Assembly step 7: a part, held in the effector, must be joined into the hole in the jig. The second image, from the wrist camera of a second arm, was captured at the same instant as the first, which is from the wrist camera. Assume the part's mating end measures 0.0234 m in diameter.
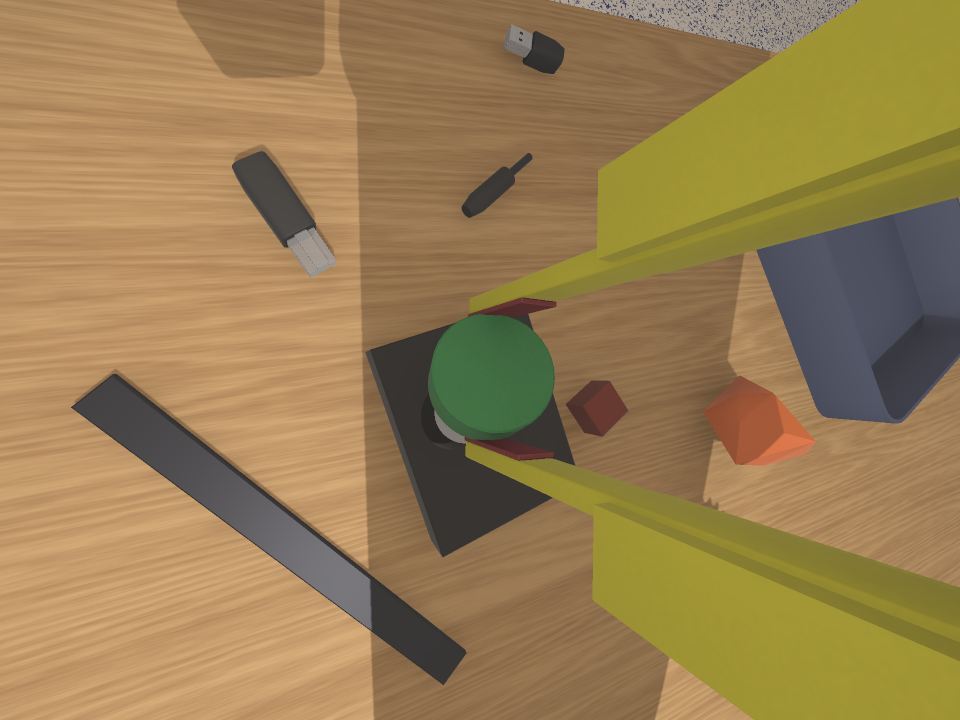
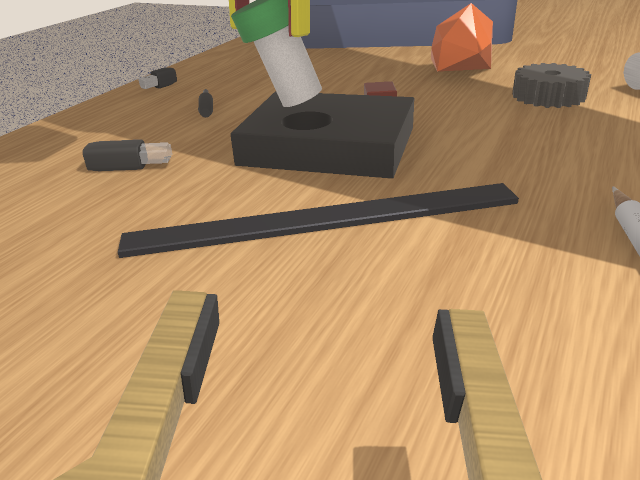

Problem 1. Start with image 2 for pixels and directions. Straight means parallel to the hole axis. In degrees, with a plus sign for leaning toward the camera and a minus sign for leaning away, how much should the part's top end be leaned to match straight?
+3°
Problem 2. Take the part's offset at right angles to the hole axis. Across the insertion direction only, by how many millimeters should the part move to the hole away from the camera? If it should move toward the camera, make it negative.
-1.2 mm
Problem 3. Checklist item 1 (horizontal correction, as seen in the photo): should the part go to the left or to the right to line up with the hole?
Right
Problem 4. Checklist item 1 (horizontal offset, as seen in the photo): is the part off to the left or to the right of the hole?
Left
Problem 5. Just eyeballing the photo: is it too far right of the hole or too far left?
It's too far left.
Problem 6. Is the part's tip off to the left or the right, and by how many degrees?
The right, 20°
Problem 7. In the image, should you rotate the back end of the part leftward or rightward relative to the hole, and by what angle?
Rightward, 20°
